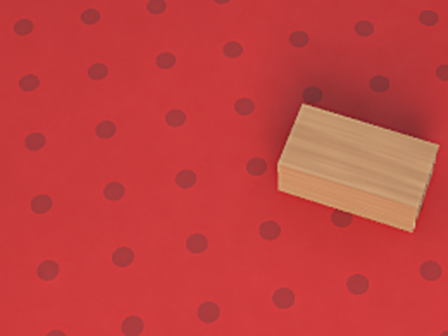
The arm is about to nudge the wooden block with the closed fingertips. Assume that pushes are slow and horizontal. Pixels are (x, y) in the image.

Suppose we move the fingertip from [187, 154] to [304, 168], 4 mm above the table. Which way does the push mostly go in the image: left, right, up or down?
right

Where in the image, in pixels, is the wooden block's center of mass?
[357, 168]

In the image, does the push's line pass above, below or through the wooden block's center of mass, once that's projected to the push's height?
Through it

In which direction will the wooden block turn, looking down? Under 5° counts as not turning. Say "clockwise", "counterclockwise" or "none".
none
